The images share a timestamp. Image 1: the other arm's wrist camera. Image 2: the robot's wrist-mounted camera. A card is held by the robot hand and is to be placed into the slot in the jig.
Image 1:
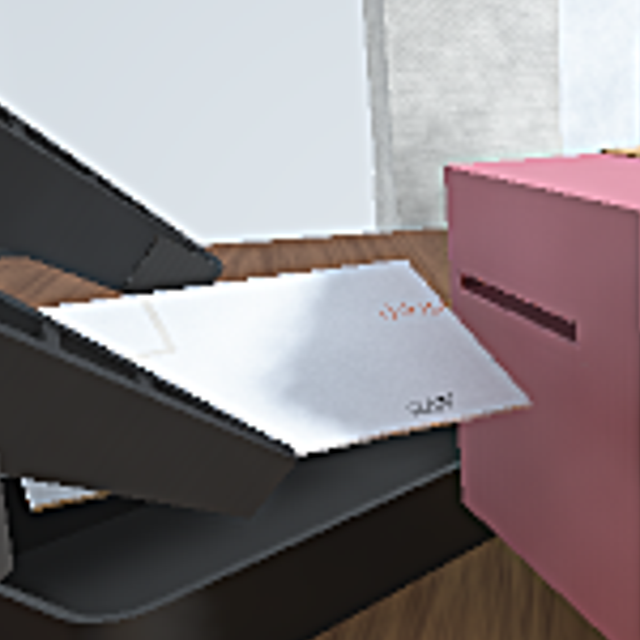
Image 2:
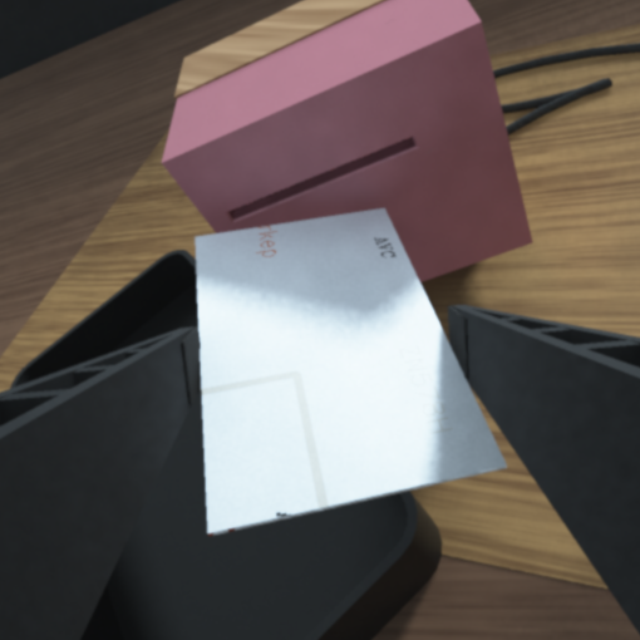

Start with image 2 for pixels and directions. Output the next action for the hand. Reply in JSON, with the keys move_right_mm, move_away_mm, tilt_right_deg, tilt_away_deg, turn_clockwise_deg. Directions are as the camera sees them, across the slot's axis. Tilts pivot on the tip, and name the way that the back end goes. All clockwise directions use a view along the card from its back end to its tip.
{"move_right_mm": 8.3, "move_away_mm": -9.6, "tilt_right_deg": -7, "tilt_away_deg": 3, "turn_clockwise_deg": -21}

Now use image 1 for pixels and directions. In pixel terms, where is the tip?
[464, 327]

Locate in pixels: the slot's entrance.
[511, 305]

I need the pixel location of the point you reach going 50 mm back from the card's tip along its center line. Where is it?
[213, 369]

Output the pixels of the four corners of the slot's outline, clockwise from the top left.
[460, 274], [575, 326], [575, 344], [461, 288]

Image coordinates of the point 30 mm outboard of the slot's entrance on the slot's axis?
[356, 325]

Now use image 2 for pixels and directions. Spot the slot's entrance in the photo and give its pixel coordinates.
[319, 181]

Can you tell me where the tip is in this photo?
[292, 222]

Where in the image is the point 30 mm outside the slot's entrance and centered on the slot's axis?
[325, 252]

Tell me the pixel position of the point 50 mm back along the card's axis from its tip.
[325, 351]

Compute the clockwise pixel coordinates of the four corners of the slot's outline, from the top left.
[227, 213], [412, 137], [416, 147], [233, 221]

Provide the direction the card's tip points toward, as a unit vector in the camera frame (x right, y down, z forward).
[-0.22, -0.67, 0.71]

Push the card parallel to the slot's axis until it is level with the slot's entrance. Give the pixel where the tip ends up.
[291, 210]

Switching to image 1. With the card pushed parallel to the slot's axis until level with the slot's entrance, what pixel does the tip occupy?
[491, 323]
